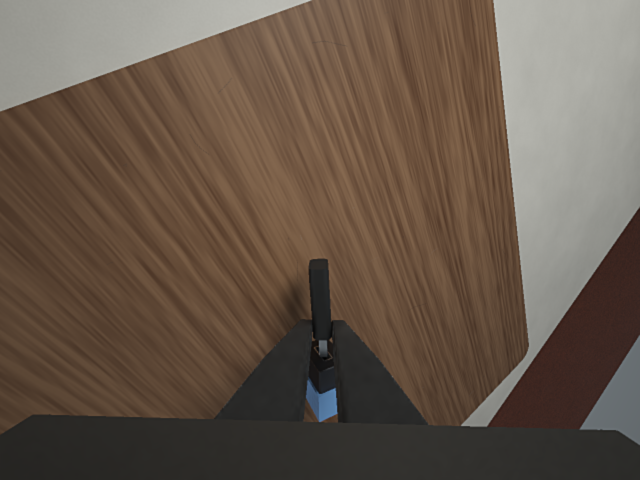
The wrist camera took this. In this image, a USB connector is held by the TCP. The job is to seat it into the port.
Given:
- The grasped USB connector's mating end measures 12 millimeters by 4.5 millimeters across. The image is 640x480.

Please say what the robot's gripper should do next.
Twist the USB connector 27.7° counterclockwise, as seen from its tail end. Then guide it straight in.
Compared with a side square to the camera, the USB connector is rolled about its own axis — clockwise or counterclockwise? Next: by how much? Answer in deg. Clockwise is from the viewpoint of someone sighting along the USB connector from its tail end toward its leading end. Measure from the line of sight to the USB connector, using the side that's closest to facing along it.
2.7° clockwise
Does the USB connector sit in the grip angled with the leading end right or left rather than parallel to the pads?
Right
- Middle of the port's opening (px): (323, 352)
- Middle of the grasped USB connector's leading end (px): (323, 350)
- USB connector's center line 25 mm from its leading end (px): (321, 311)
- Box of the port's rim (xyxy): [314, 345, 331, 360]
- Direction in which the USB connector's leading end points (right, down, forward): [0.06, 0.97, 0.25]
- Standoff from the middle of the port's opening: 1.6 mm
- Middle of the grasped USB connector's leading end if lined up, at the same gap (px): (323, 350)
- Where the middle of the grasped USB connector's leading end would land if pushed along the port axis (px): (323, 352)
